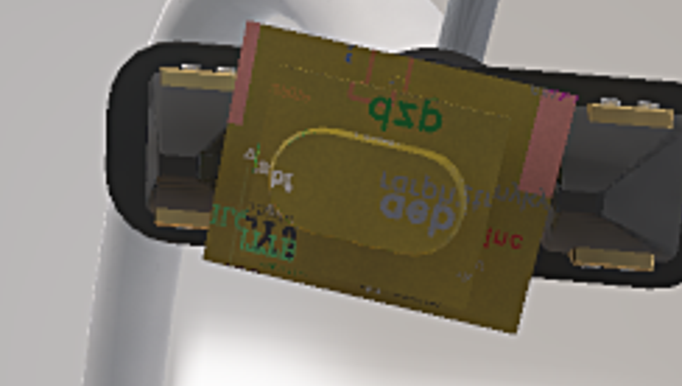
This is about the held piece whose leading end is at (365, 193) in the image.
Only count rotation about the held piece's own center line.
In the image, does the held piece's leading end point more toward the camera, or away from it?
Toward

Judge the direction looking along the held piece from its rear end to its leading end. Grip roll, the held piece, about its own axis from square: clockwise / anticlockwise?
Anticlockwise

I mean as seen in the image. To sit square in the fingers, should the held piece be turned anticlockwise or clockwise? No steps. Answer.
Anticlockwise

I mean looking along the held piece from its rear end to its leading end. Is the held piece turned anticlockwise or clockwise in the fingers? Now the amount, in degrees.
8° anticlockwise

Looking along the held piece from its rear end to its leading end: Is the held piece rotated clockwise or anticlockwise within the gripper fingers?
Anticlockwise
